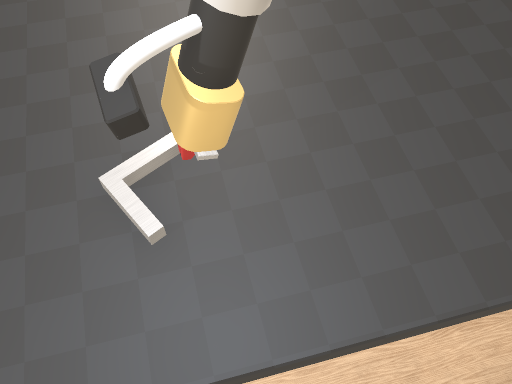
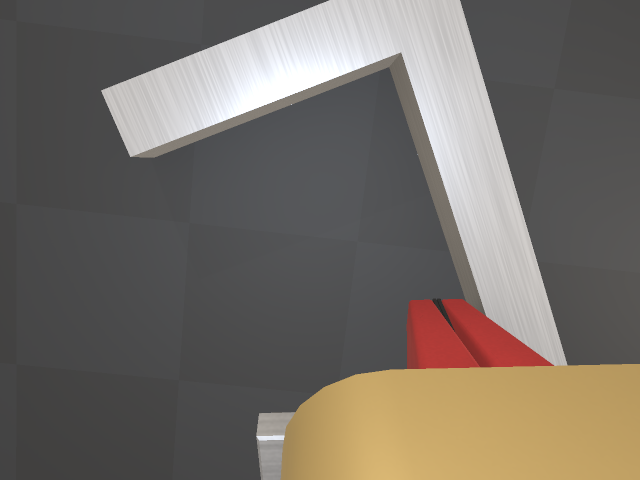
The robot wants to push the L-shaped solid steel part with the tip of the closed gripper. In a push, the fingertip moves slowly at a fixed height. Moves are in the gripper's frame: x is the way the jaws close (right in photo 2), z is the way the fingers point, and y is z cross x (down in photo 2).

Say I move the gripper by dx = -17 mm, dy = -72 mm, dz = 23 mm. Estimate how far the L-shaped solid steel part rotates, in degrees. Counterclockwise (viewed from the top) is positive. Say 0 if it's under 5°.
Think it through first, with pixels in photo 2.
The push goes from [434, 312] to [376, 27].
In photo 2, it goes mostly up.
The center of mass is at [404, 174].
The push's line passes through the center of mass.
Pushing up, through the center of mass, slides it with almost no turn.
Answer: 0
